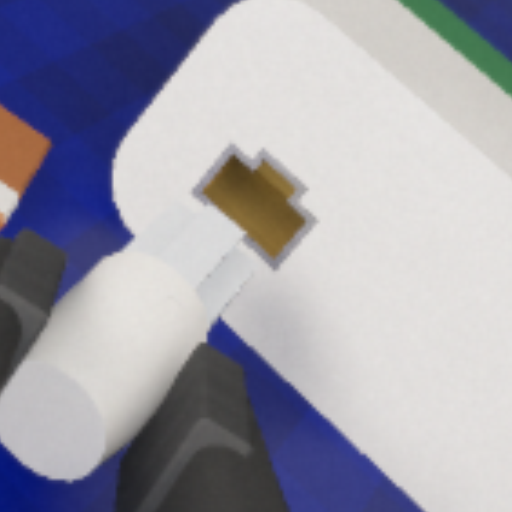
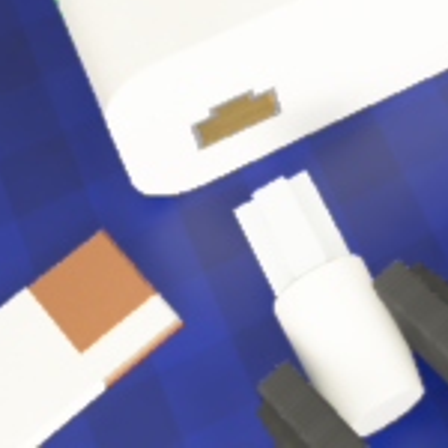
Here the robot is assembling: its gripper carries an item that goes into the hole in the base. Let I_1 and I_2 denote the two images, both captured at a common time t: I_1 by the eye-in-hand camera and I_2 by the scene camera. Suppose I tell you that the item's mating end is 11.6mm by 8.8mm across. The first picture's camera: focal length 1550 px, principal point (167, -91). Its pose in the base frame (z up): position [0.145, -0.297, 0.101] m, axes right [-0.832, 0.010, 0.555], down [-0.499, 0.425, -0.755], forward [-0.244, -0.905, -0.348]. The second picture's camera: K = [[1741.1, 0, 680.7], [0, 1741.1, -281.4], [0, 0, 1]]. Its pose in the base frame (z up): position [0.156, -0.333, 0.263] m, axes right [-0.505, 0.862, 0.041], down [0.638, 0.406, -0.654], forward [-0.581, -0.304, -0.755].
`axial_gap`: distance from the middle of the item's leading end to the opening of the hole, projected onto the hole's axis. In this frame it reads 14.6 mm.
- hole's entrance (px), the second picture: (236, 118)
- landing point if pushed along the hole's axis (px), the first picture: (249, 211)
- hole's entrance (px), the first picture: (253, 206)
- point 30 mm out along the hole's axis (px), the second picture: (311, 280)
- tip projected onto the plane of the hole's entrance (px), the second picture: (237, 121)
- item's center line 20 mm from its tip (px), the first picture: (126, 334)
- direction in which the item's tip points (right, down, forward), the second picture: [-0.54, -0.70, 0.46]
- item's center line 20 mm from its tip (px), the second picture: (331, 310)
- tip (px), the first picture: (204, 250)
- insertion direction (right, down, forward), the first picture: [0.40, -0.13, 0.91]
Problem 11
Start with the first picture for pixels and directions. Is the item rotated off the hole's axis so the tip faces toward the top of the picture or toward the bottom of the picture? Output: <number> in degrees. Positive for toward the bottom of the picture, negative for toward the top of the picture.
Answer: -5.6
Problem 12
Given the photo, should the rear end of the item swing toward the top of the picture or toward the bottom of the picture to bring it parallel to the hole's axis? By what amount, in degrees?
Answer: 5.6° up
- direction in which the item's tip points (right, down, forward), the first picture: [0.41, -0.22, 0.88]
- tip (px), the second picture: (273, 197)
